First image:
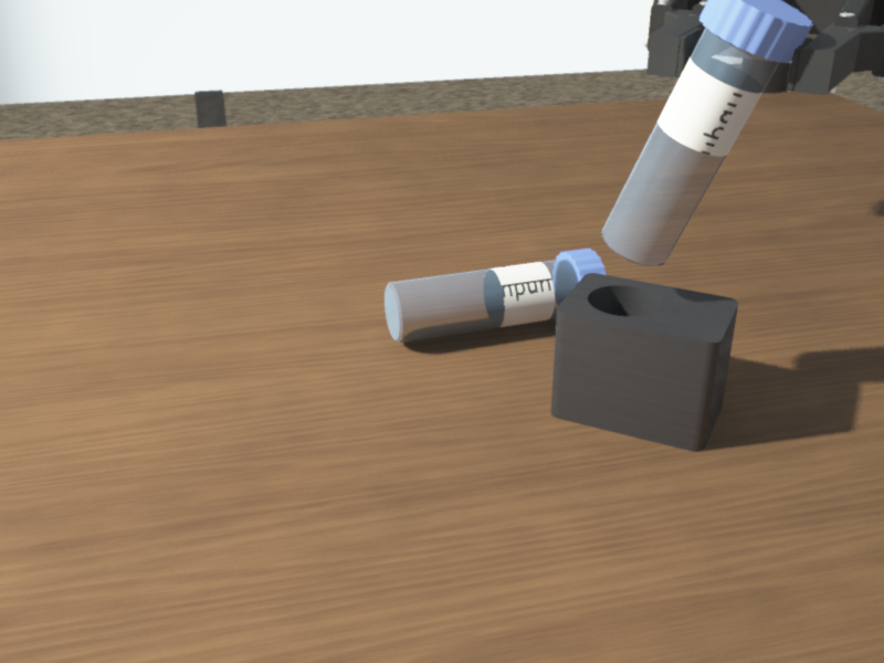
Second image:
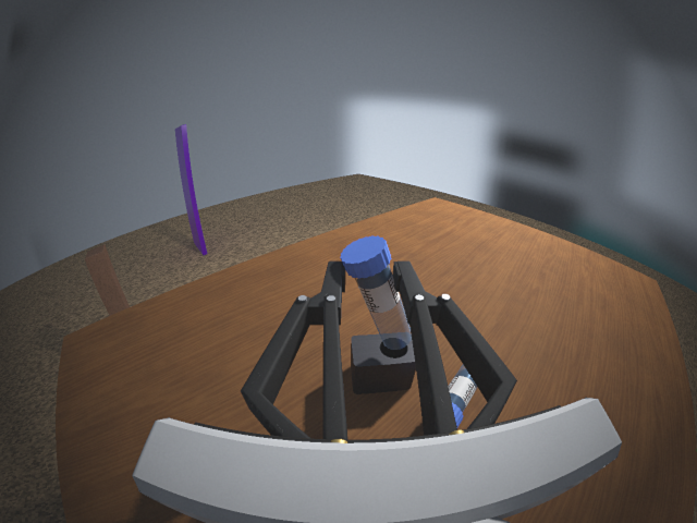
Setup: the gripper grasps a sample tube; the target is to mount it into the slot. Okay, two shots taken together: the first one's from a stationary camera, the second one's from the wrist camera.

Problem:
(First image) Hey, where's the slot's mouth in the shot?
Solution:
(623, 300)

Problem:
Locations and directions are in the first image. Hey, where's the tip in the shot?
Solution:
(633, 247)

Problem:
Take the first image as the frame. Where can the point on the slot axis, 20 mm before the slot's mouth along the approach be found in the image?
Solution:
(628, 248)

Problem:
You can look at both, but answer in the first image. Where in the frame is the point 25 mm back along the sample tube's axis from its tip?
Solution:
(665, 187)

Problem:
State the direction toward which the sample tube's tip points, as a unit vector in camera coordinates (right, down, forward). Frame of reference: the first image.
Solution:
[-0.33, 0.77, 0.55]

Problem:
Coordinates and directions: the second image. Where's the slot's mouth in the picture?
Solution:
(393, 347)

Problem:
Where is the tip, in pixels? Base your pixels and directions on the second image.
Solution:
(397, 338)

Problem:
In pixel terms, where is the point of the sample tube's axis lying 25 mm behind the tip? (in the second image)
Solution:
(390, 318)

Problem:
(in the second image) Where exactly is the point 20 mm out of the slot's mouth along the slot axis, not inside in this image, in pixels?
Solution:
(396, 331)

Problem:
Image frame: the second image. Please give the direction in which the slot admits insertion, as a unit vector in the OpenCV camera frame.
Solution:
[0.00, 0.88, 0.48]

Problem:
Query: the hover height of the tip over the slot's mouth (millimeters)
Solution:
18

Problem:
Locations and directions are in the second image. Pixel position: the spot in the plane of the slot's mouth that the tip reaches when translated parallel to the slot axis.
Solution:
(395, 352)

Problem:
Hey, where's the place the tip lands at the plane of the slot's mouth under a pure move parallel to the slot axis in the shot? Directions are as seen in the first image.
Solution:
(628, 293)

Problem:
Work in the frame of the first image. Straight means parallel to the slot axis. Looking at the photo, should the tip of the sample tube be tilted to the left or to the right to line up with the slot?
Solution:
To the right.

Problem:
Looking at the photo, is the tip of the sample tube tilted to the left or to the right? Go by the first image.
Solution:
To the left.

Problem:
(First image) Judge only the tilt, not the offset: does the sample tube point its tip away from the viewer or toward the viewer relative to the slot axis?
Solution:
away

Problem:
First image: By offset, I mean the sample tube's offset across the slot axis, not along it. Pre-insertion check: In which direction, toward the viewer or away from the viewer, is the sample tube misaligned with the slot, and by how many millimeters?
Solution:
Away from the viewer, 6 mm

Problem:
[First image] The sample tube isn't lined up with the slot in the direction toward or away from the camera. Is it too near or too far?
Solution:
Too far
